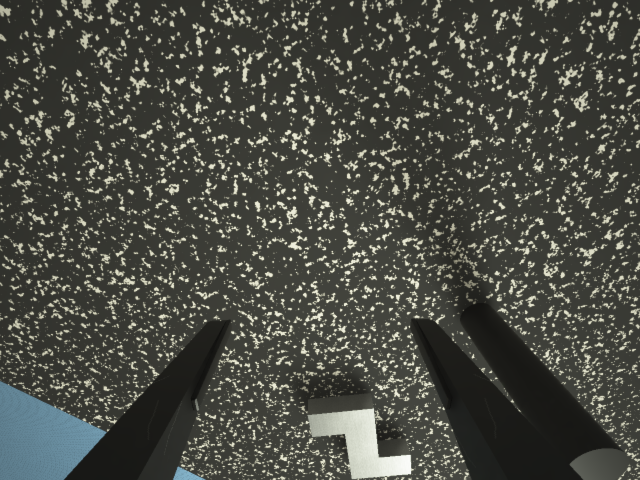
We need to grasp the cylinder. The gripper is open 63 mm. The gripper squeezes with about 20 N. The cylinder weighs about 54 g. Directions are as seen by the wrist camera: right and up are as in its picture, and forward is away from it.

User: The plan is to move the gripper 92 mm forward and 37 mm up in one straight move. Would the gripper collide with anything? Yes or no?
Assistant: No

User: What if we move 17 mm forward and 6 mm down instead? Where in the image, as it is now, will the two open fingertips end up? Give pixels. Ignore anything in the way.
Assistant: (243, 327) and (398, 326)

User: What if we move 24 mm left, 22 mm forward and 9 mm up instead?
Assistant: (191, 289) and (339, 288)
